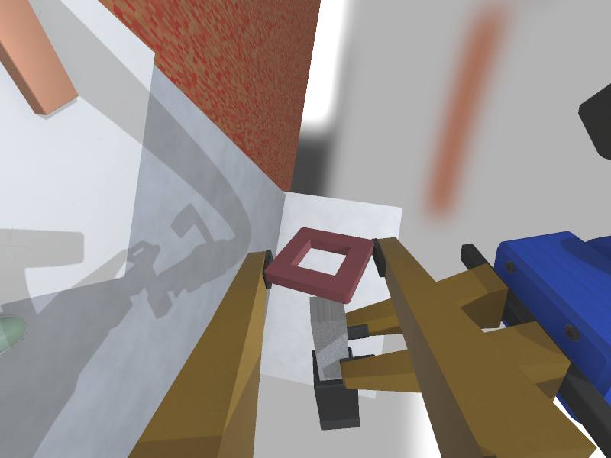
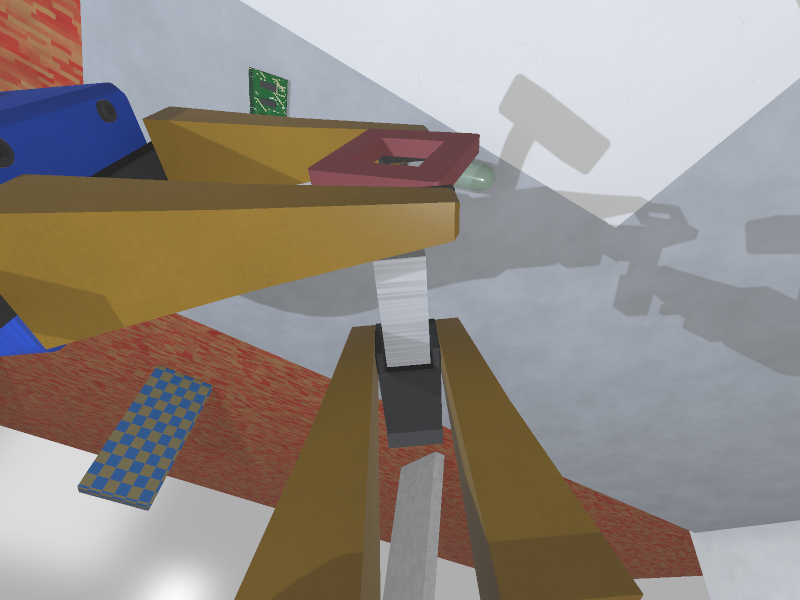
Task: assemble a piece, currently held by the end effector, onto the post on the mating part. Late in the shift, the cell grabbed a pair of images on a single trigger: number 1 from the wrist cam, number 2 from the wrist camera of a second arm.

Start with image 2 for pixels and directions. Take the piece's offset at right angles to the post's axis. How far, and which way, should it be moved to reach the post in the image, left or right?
1.9 mm left
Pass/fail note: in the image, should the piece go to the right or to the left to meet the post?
To the left
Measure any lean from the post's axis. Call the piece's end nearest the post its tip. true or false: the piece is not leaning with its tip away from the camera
false
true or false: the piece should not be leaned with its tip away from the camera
true
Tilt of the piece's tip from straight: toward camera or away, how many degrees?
Away, 2.1°
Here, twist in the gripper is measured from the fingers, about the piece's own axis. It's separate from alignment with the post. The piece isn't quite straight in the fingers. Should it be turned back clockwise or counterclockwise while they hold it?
It should be turned back counterclockwise, 26.8 degrees.
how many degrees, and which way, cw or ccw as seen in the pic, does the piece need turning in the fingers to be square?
26.8° ccw
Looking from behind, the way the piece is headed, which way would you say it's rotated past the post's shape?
Clockwise.
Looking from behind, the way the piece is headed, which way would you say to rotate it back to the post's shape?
Counterclockwise.
